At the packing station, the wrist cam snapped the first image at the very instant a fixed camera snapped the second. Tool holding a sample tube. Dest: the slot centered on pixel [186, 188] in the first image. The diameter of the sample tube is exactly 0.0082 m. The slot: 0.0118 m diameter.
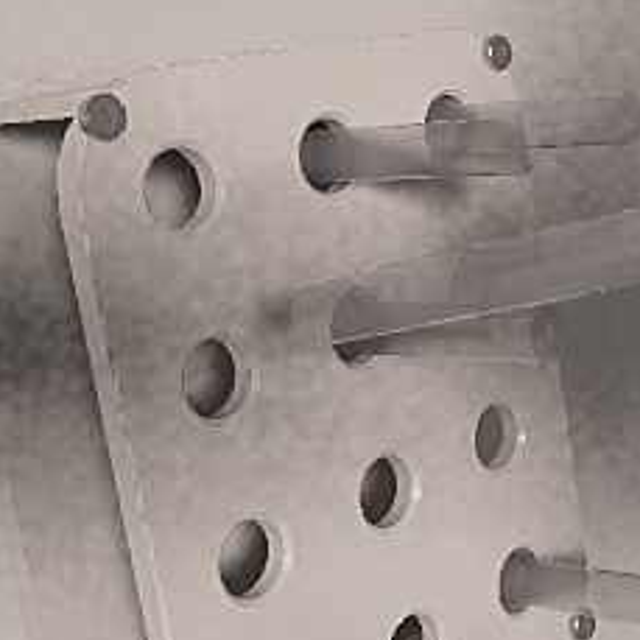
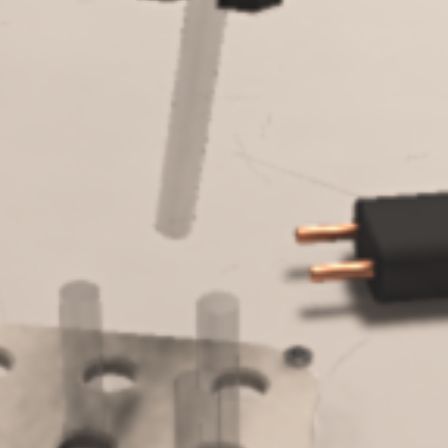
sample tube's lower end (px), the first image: (311, 315)
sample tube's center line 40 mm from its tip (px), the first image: (579, 259)
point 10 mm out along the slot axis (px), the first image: (233, 186)
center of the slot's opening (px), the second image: (237, 384)
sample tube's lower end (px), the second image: (172, 228)
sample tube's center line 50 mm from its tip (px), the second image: (203, 31)
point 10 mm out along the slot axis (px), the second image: (237, 344)
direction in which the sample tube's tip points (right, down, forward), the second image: [-0.07, 0.78, 0.62]
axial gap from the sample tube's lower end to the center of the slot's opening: 31.7 mm
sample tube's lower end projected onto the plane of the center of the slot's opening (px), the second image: (174, 354)
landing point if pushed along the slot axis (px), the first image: (150, 310)
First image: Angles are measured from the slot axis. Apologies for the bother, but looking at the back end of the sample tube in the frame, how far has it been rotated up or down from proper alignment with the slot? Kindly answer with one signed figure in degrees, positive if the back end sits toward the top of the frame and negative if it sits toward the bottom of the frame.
+10°
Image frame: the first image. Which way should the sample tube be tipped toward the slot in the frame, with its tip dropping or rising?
rising
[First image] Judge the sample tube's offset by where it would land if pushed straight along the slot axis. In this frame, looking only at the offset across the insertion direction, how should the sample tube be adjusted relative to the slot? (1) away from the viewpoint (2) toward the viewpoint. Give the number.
1
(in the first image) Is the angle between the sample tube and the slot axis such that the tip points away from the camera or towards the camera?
towards
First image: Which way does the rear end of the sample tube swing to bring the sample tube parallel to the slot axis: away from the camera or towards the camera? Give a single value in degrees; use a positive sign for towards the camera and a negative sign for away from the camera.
5
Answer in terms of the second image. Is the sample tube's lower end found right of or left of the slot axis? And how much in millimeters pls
left, 13.5 mm
